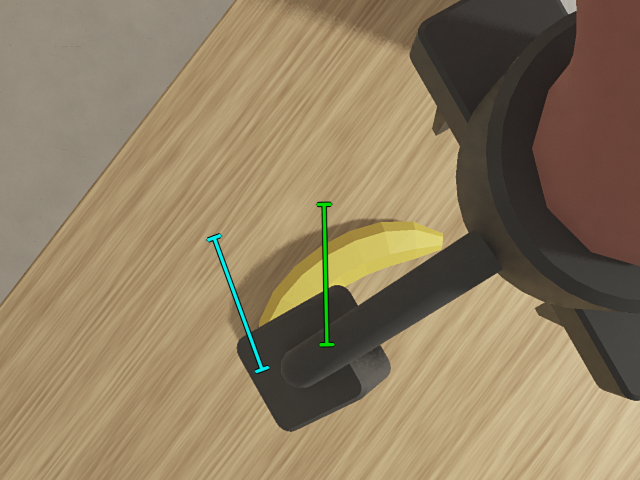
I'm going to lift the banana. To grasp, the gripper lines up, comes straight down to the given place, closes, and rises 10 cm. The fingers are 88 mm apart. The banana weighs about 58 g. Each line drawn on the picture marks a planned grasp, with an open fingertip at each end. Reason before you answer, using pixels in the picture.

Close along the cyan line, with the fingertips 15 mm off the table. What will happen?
Open fingertips: (214, 237) and (262, 369)
Way in: clear.
Between the pads: nothing. They close 4 mm to the side of it.
Answer: The fingers miss it, and close on air.
